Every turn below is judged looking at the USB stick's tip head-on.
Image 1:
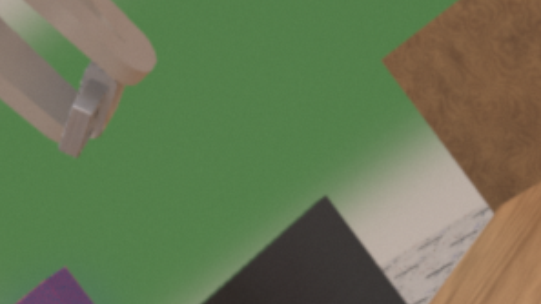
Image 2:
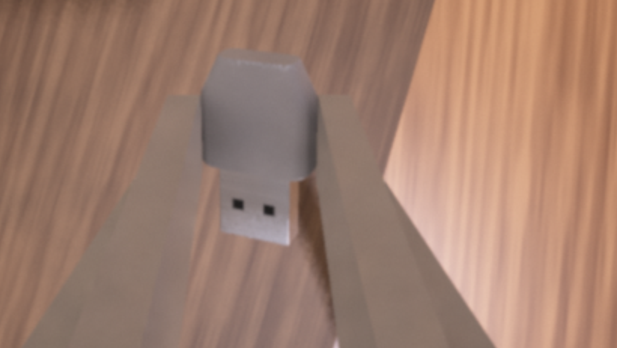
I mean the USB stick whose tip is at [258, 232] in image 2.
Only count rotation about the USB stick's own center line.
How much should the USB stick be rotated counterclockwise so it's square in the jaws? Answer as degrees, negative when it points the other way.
-23
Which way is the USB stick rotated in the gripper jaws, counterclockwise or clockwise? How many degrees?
23 deg counterclockwise
